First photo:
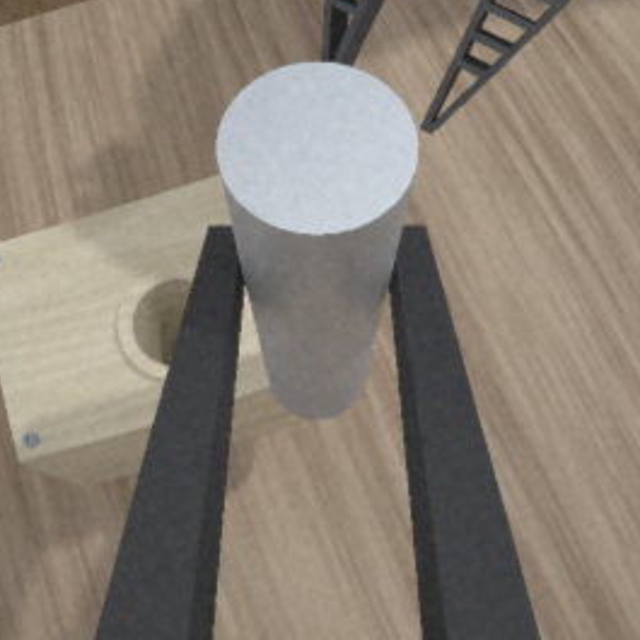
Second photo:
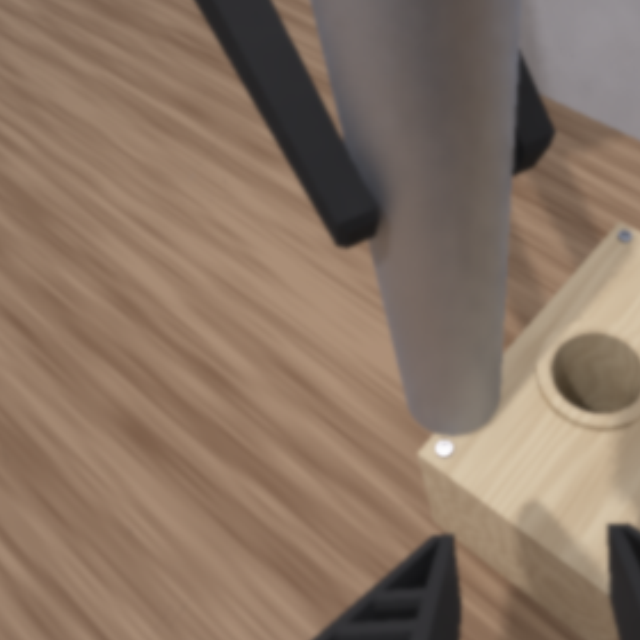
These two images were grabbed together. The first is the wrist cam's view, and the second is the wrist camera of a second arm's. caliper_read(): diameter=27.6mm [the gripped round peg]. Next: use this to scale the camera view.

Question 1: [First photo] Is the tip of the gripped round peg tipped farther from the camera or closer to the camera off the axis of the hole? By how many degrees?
0°
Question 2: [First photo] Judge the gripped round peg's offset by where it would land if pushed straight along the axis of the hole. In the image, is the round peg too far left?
No
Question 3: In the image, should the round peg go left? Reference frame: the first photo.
Yes
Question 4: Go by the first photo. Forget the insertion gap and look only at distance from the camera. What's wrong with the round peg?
Too close to the camera.
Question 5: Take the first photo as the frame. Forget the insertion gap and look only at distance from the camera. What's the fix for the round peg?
Move it away from the camera.
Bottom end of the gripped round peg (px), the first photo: x=317, y=373
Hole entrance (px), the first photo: x=177, y=321
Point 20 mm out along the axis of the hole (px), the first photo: x=166, y=298
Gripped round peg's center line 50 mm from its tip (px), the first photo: x=317, y=320
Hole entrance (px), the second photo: x=598, y=370
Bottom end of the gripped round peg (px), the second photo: x=453, y=392
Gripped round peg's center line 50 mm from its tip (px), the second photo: x=443, y=285
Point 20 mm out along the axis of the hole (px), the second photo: x=611, y=332
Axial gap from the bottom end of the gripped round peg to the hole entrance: 1.1 mm
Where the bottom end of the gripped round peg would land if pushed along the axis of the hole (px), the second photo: x=453, y=394
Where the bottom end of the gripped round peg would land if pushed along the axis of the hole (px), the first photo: x=317, y=374
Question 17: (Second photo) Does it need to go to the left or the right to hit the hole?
right
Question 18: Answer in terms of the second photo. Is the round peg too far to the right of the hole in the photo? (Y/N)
N
